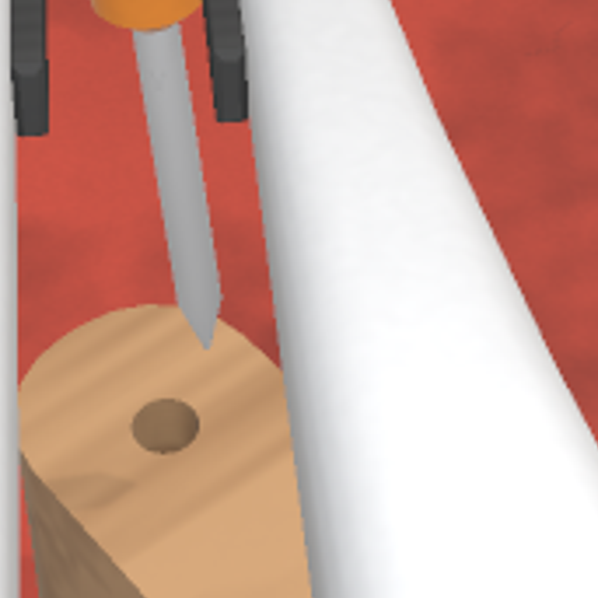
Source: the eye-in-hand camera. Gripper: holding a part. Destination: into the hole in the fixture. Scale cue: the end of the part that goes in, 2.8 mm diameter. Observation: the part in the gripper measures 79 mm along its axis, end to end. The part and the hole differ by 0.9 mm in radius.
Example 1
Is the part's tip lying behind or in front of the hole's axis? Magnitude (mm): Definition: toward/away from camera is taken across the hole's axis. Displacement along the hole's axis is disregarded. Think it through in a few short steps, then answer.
Tip at (207,347), hole at (165,425)
Gap along the axis ≈ 11.1 mm
Pushed straight in, it lands at (218,470)
Its miss has a component of 49.4 px toward the viewer
Scale that way ≈ 12.3 px/mm
Offset = 49.4 / 12.3 = 4.0 mm
=> In front, 4.0 mm
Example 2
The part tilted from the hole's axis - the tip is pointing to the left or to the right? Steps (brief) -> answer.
Tip at (207,347)
20 mm back along its center line: (168,103)
If it were straight, that would be at (184,102)
The difference has a component of 16.8 px to the left
At about 16.76 px/mm, that's 16.8 / 16.76 = 1.0 mm
Its top leans asin(1.0 / 20) = 3° that way, so its tip points to the right
=> Right
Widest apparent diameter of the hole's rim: 68 px
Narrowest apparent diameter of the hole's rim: 55 px
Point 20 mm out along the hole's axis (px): (141,200)
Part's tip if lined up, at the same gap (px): (152,304)
